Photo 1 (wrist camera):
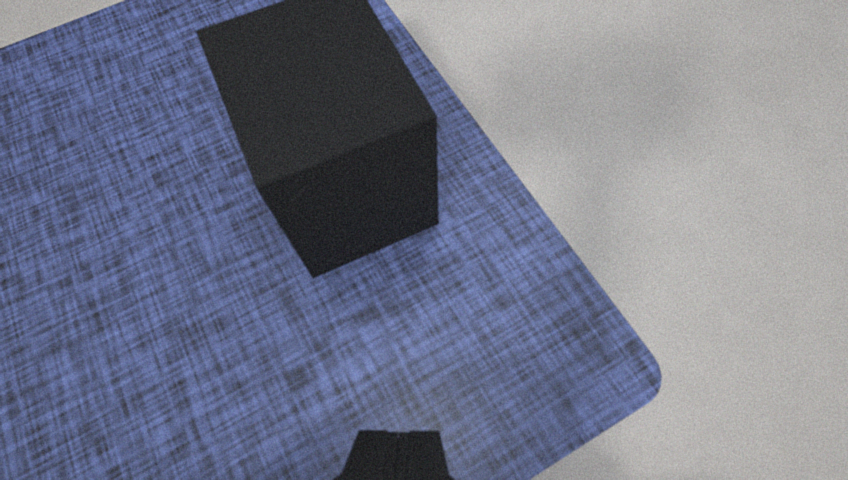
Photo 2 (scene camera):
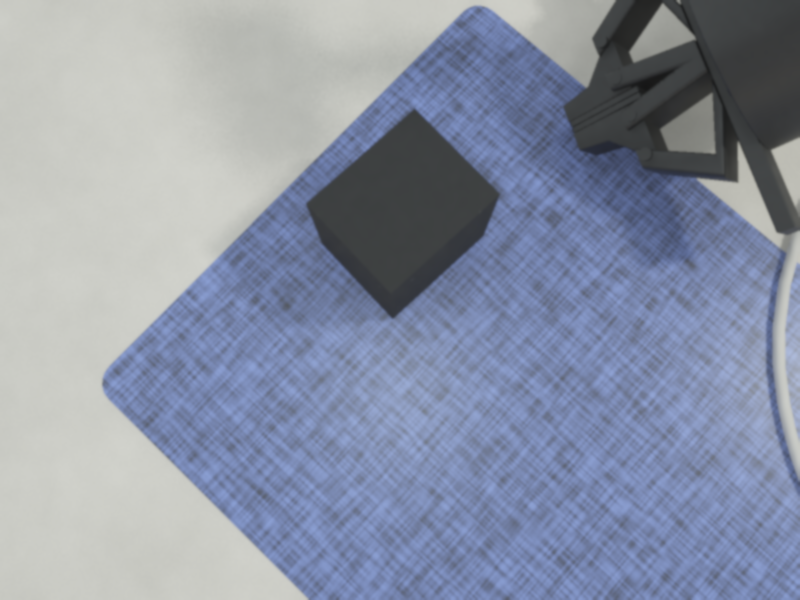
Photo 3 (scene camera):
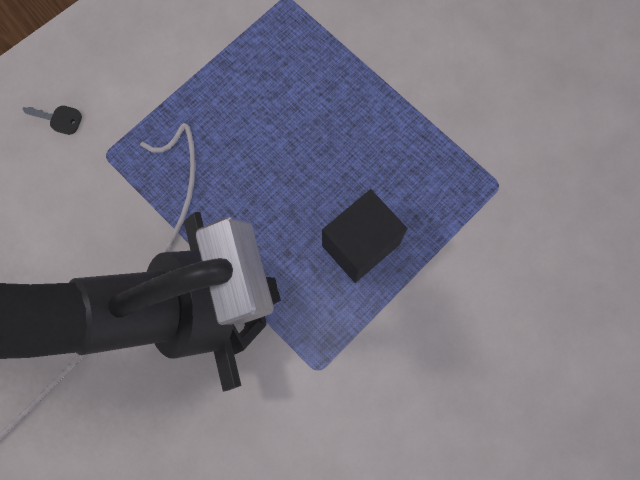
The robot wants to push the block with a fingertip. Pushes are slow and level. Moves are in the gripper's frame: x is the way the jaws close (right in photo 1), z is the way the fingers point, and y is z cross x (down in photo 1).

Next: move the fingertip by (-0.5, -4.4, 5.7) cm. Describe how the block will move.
It slides, and turns counterclockwise by about 15° (seen from above).

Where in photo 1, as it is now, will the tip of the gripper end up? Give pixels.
(391, 188)

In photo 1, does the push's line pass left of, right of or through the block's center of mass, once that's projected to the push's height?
Right of it
